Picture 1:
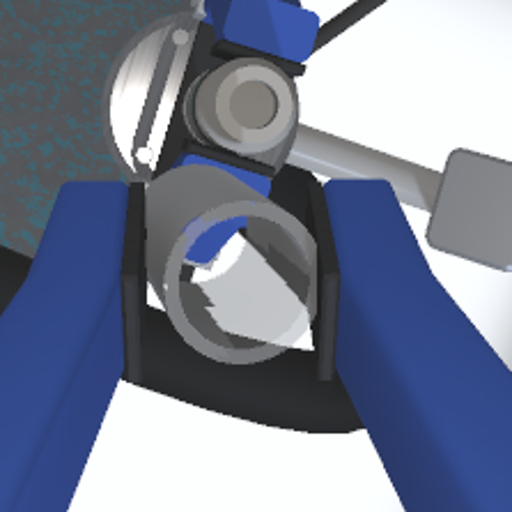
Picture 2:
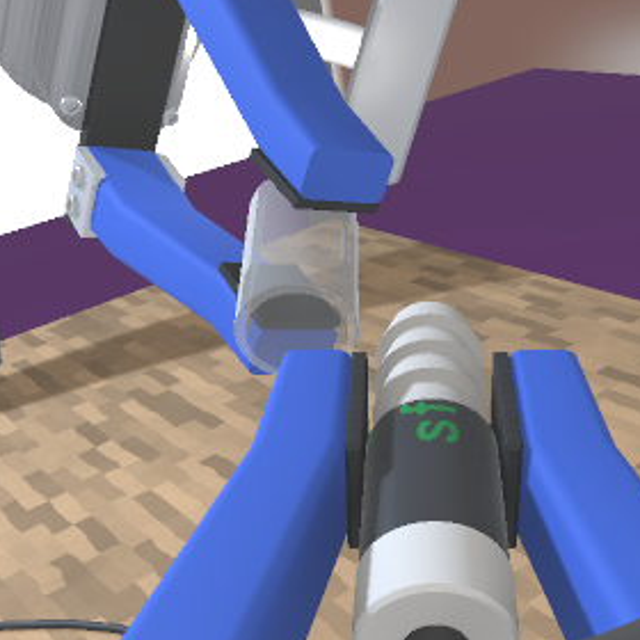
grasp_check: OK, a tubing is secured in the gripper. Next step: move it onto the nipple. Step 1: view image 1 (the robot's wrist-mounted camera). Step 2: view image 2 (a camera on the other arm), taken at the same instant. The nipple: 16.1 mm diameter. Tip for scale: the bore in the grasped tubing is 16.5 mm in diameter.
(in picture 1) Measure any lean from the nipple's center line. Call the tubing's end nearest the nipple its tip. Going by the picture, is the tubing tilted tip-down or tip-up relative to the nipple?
tip-up
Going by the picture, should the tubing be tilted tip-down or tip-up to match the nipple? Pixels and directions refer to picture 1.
tip-down
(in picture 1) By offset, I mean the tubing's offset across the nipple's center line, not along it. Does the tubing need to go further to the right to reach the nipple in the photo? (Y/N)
Y
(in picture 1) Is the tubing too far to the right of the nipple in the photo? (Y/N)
N
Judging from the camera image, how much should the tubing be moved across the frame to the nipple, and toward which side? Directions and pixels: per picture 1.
9.9 mm toward the right
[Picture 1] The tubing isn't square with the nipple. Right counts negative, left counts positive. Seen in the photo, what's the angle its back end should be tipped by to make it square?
7°
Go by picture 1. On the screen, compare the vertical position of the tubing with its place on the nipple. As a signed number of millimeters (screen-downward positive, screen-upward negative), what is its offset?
+19.2 mm
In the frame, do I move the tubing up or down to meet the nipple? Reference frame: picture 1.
up
